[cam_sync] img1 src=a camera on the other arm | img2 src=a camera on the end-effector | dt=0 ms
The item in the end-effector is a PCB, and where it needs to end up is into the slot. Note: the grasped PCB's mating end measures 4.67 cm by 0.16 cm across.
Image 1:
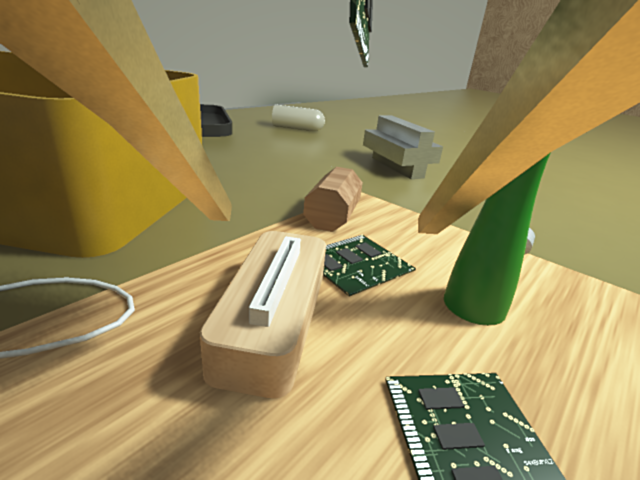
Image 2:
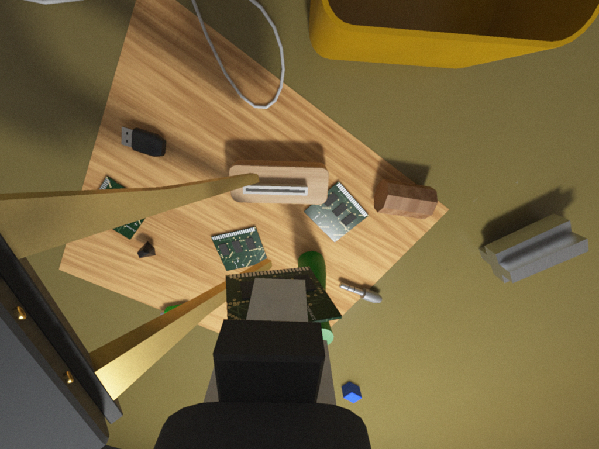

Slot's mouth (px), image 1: (278, 268)
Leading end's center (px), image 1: (360, 49)
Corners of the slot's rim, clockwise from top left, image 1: (289, 239), (294, 240), (264, 305), (258, 304)
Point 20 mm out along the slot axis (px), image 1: (280, 221)
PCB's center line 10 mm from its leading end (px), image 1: (361, 11)
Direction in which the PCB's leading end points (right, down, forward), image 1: [-0.02, 0.98, 0.22]
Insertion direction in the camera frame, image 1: [-0.09, 0.88, 0.48]
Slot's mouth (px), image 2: (275, 190)
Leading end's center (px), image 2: (269, 271)
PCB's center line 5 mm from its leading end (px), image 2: (271, 276)
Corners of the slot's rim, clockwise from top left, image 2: (245, 188), (304, 190), (304, 192), (245, 191)
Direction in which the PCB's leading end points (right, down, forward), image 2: [-0.30, -0.35, 0.89]
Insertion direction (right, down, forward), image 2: [-0.03, -0.45, 0.89]
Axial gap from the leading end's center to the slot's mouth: 78.2 mm
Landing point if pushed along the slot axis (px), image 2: (277, 214)
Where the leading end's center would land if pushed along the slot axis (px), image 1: (333, 274)
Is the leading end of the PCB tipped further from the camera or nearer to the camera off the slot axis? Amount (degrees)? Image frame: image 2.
Further, 8.4°
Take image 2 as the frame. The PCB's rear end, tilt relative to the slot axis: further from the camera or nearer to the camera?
Nearer
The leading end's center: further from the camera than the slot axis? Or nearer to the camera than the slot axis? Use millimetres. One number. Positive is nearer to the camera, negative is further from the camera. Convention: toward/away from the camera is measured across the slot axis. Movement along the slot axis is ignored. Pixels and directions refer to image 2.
-20.8
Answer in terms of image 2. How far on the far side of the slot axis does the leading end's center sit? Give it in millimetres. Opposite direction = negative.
20.8
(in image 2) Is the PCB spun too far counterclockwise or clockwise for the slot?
Clockwise
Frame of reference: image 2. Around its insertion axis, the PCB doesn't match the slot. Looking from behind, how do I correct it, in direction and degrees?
Counter-clockwise by 2.2°
